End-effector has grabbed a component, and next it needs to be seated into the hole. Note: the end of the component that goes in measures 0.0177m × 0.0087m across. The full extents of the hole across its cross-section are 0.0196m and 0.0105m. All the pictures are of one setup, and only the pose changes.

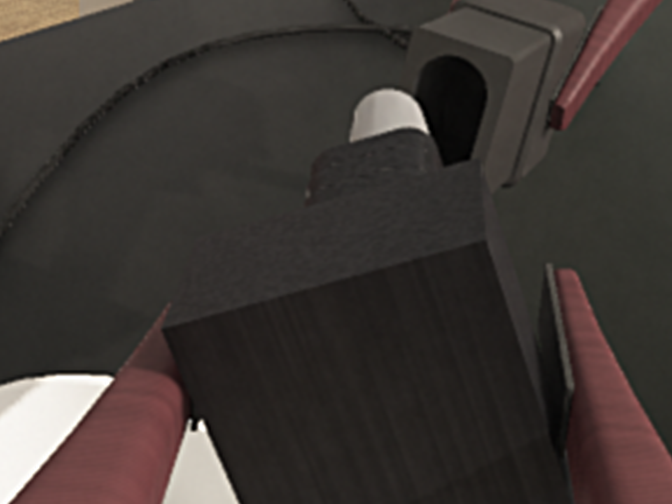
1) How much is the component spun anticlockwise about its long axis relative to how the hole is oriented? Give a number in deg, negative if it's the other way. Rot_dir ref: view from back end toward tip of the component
31

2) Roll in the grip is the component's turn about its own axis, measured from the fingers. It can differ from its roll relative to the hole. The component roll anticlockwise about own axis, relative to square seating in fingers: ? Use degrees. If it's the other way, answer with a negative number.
22

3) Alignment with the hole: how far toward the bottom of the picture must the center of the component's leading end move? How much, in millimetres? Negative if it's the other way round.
-0.4

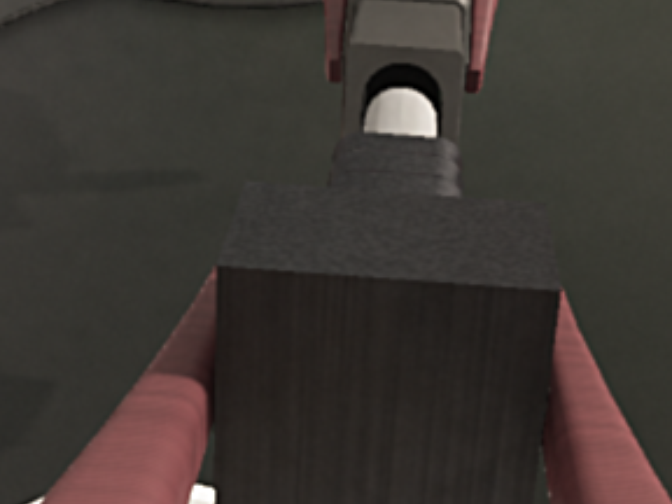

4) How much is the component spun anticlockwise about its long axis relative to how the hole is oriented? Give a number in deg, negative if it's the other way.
0

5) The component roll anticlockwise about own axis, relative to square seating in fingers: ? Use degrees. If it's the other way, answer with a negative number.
0

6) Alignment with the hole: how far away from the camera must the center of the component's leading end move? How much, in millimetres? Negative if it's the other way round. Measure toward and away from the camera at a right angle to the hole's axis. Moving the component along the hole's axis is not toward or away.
0.0

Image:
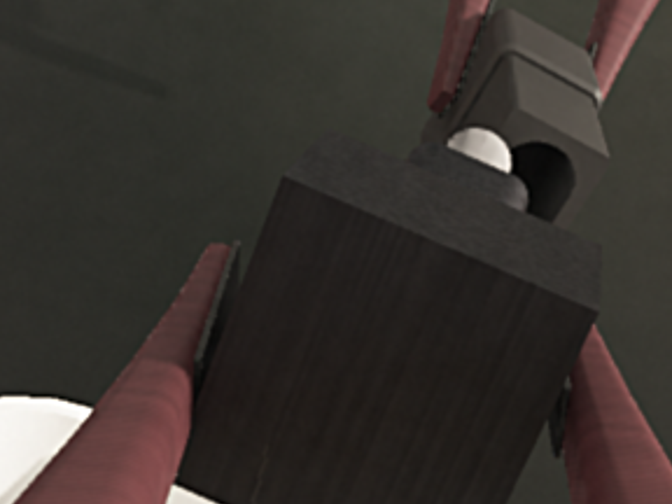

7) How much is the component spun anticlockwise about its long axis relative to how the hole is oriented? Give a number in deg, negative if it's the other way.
8

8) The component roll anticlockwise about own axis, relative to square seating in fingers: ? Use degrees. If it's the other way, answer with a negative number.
-18

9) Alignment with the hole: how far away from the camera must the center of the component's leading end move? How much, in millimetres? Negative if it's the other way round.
4.3

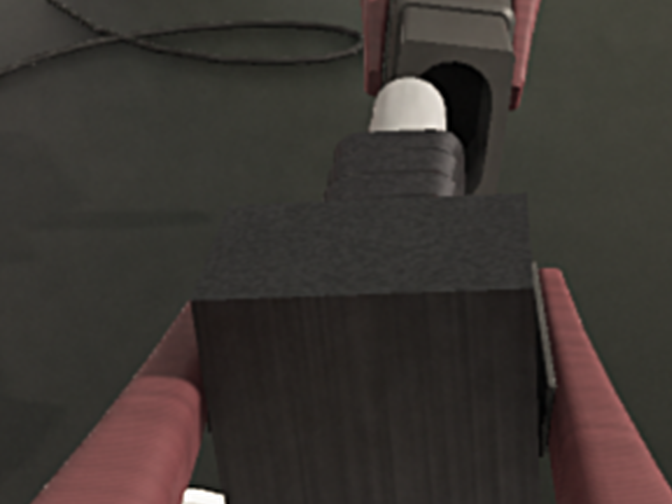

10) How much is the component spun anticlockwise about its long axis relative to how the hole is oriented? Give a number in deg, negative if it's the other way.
10

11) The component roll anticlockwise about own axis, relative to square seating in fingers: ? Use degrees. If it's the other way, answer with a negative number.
8

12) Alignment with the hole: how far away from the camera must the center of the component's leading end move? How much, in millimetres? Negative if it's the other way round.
0.9
